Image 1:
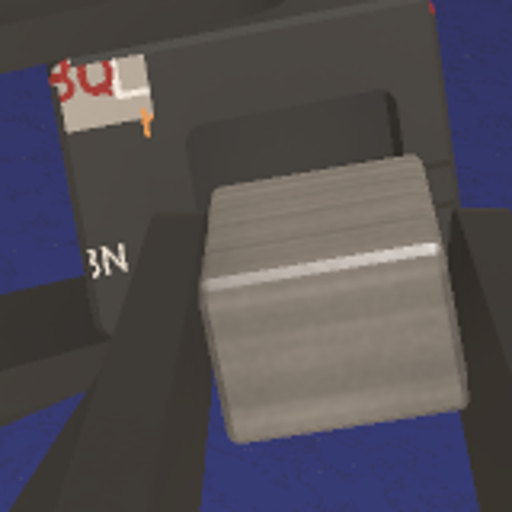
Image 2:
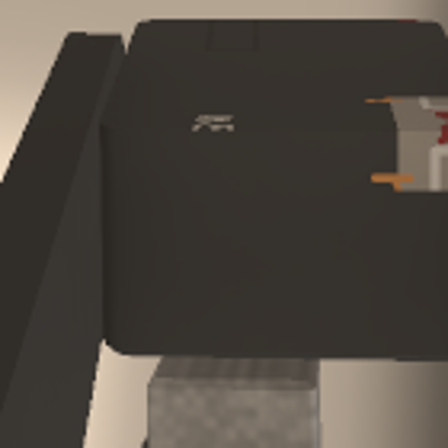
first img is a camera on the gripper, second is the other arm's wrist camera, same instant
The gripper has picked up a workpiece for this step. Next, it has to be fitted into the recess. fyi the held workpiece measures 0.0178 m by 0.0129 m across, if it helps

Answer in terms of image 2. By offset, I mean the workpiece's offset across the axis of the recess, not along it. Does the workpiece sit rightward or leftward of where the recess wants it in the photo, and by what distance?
Leftward, 2.4 mm
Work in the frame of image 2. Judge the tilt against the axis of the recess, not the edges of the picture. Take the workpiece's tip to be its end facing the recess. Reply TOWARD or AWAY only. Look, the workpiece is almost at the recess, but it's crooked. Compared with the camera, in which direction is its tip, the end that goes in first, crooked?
AWAY
